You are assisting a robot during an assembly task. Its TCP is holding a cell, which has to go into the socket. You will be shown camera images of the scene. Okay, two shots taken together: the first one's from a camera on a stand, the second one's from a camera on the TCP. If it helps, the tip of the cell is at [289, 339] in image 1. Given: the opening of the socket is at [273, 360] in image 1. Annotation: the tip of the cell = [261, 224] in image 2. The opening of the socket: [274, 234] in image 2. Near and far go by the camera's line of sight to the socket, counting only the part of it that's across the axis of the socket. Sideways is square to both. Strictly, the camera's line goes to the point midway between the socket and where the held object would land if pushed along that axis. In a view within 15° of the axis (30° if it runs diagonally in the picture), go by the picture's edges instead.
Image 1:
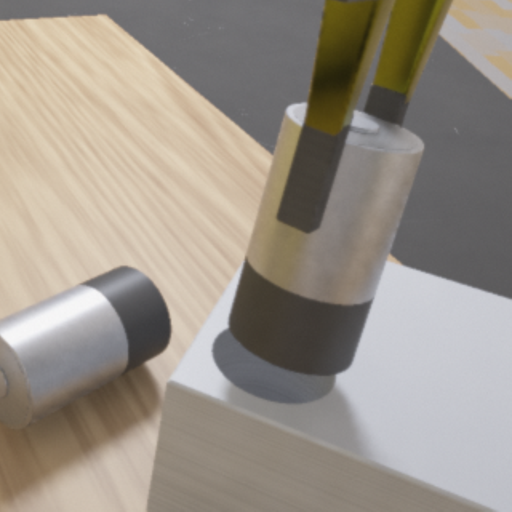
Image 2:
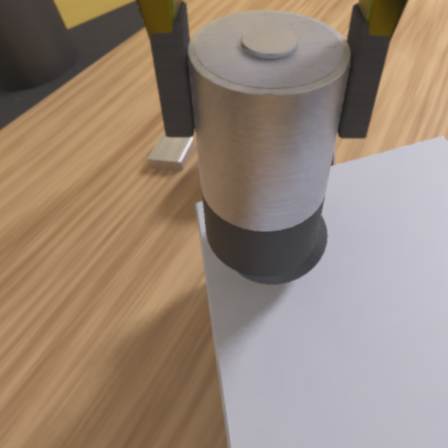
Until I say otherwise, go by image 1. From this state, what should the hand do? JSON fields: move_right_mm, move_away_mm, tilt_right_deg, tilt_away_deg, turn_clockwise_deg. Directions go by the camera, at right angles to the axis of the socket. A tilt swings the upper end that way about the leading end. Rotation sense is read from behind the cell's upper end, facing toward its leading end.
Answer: {"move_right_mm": -2.8, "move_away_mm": 3.8, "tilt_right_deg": -4, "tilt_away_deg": -8, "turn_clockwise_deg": 0}
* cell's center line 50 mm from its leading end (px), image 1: [341, 167]
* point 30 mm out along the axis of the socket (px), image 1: [293, 269]
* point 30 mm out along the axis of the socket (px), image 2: [261, 170]
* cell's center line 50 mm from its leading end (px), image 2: [267, 88]
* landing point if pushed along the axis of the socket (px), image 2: [266, 245]
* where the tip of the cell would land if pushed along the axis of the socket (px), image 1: [281, 372]

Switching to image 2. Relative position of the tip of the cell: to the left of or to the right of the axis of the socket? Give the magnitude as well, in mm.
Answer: left, 3.2 mm
